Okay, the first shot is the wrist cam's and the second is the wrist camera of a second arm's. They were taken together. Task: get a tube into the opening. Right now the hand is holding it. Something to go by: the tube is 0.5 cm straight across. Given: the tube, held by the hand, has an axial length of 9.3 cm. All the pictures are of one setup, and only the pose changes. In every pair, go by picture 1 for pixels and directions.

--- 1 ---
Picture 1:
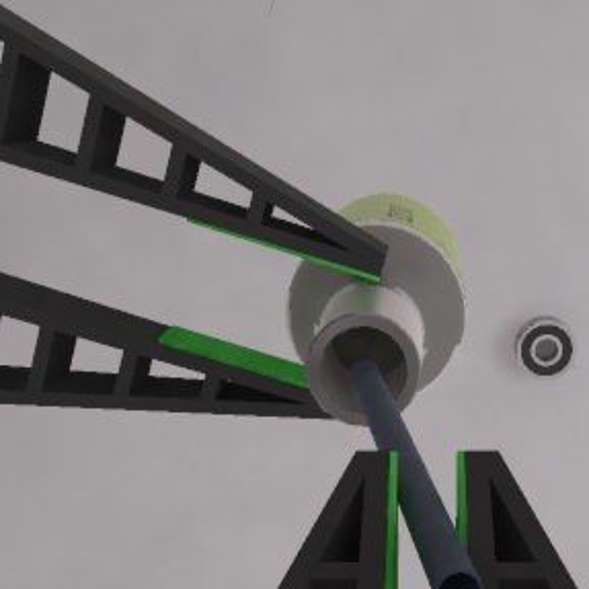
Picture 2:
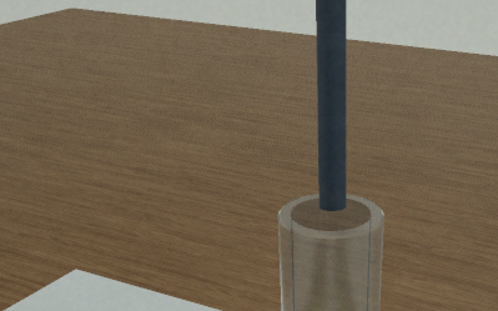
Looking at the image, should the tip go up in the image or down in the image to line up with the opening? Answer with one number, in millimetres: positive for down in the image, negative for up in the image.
-0.3
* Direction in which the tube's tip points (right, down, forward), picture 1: [-0.13, -0.36, 0.92]

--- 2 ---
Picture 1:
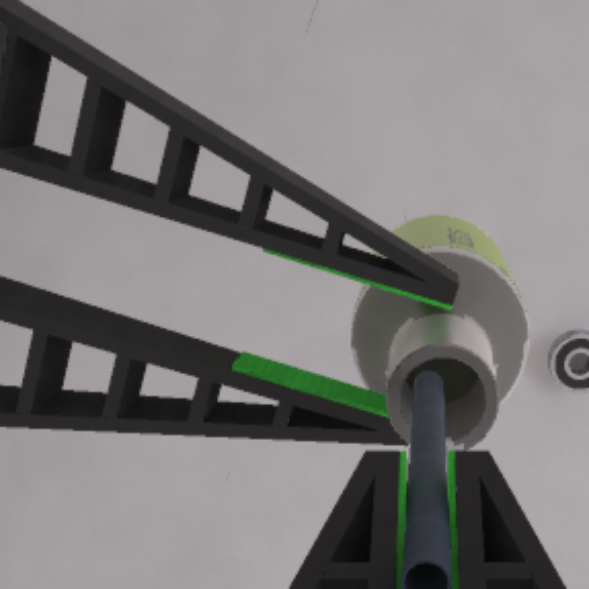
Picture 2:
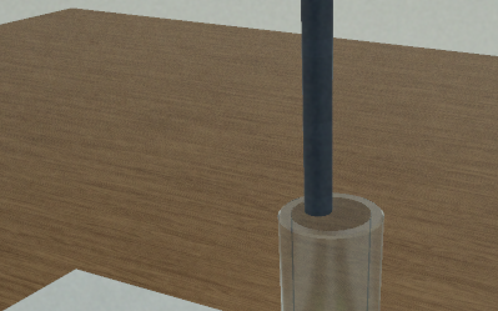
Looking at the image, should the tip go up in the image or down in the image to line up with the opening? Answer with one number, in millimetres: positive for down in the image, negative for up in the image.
3.1
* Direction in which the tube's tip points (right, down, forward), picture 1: [0.02, -0.33, 0.94]

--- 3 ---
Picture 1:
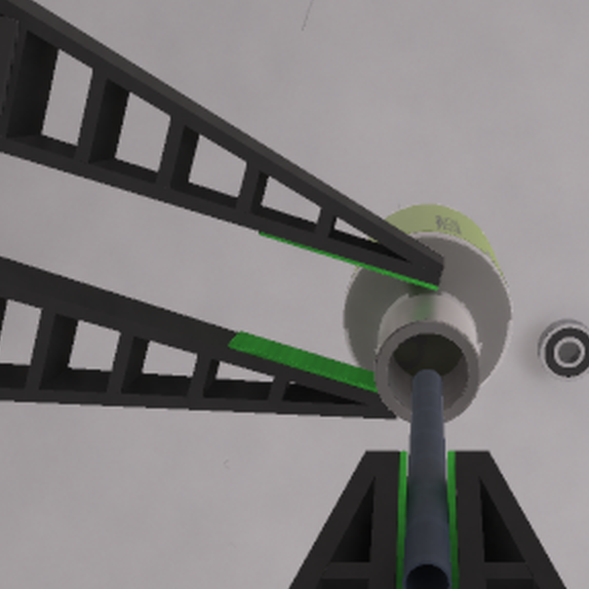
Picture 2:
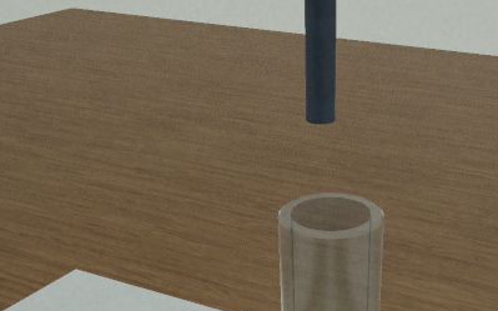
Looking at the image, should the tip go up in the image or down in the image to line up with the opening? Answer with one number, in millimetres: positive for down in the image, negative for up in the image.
1.9
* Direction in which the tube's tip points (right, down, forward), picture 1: [0.01, -0.33, 0.94]
